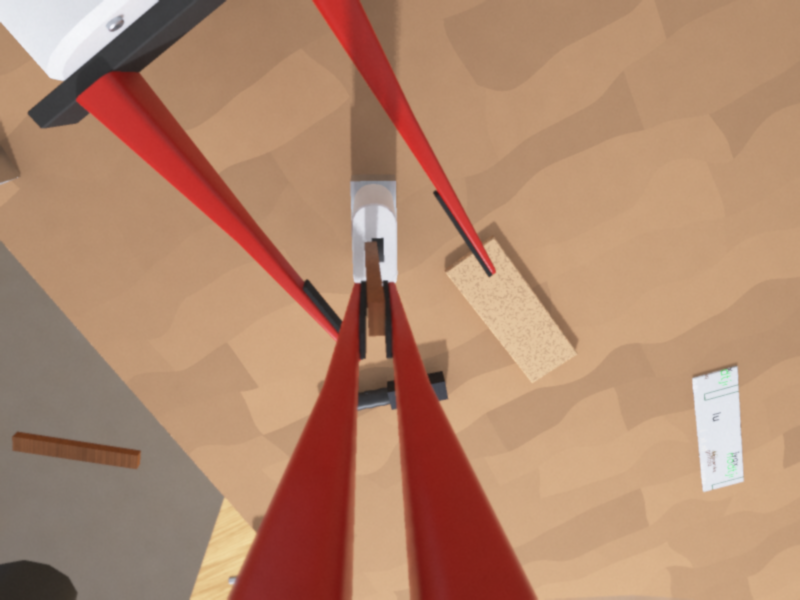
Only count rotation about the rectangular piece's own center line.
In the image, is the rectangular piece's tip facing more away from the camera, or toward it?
away
